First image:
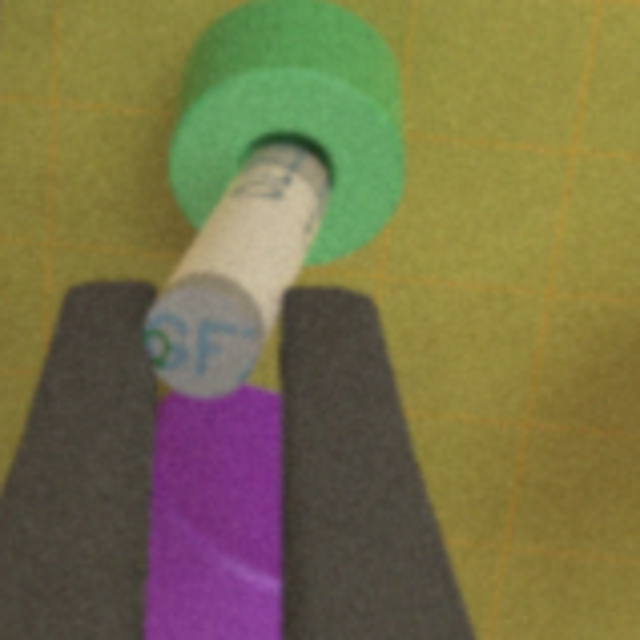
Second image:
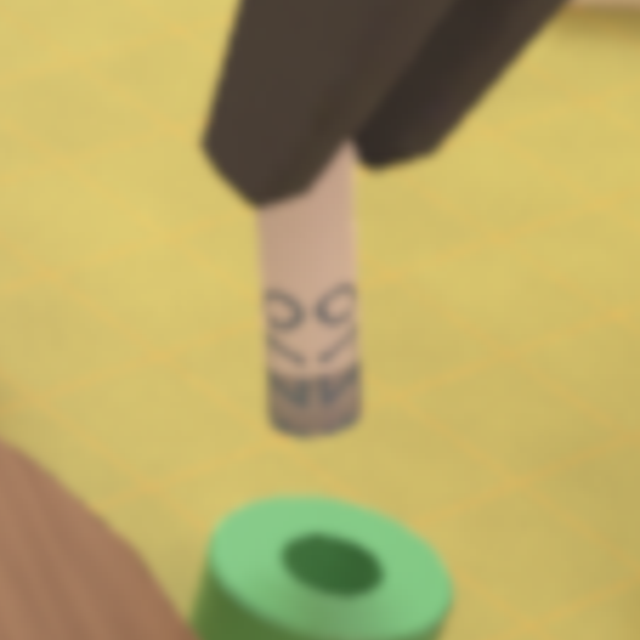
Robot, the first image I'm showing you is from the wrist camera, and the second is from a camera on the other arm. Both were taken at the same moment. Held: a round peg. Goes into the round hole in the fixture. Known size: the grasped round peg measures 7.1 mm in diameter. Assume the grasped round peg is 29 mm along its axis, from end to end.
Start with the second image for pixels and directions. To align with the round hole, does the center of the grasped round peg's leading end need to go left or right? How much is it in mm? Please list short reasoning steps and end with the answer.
Leading end at (315, 415), round hole at (332, 564)
Gap along the axis ≈ 10.5 mm
Pushed straight in, it lands at (281, 529)
Its miss has a component of 58.9 px left
Scale that way ≈ 12.98 px/mm
Offset = 58.9 / 12.98 = 4.5 mm
So: Right, 4.5 mm
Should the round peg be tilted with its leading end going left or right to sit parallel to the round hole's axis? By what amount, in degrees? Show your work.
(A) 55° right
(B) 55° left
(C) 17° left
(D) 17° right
Leading end at (315, 415)
10 mm back along its center line: (309, 293)
If it were straight, that would be at (349, 299)
The difference has a component of 40.2 px left
At about 13.65 px/mm, that's 40.2 / 13.65 = 2.9 mm
Its rear end leans asin(2.9 / 10) = 17° that way, so its leading end points right
So: C
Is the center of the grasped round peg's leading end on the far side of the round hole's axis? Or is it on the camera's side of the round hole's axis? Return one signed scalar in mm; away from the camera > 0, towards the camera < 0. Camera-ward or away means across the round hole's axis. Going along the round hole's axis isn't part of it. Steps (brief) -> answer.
The second image: leading end at (315, 415), round hole at (332, 564)
The first image: leading end at (283, 190), round hole at (285, 173)
Let g be the gap along the axis, d the offset away from the second image's camera, and s the offset to the right in the second image
s ≈ -4.5 mm
In the second image it looks 10.4 mm out along the axis: 0.84 g + 0.54 d + 0.01 s = 10.4
In the first image it looks -0.1 mm across the axis (right is positive): 0.83 d + 0.56 s = -0.1
Solving: g = 10.6 mm, d = 2.9 mm
So: 2.9
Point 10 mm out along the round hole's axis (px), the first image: (281, 245)
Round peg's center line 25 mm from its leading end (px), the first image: (214, 316)
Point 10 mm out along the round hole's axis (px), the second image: (366, 455)
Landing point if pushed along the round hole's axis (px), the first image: (287, 116)
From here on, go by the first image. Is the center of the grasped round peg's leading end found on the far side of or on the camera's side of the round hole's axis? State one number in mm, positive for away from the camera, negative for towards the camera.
-5.4
